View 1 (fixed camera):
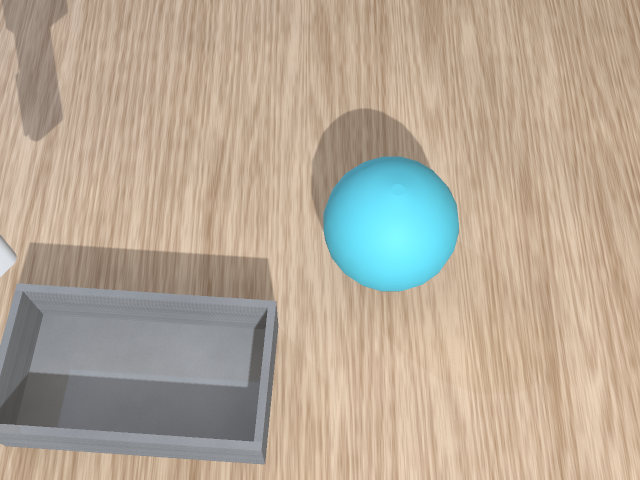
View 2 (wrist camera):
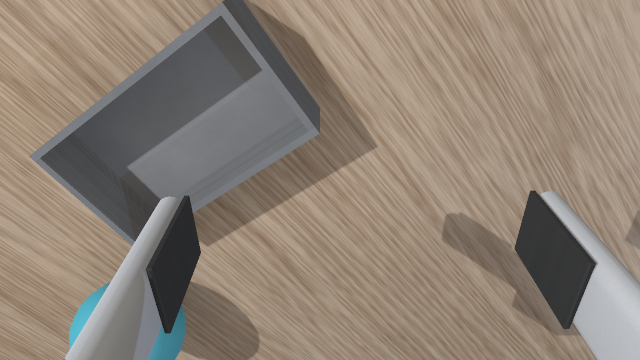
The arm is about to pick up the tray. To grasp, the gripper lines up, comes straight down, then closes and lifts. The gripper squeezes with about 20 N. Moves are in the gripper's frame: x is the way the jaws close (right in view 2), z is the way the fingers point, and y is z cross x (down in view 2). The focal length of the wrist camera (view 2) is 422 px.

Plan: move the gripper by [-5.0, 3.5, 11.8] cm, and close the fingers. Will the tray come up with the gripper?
Yes
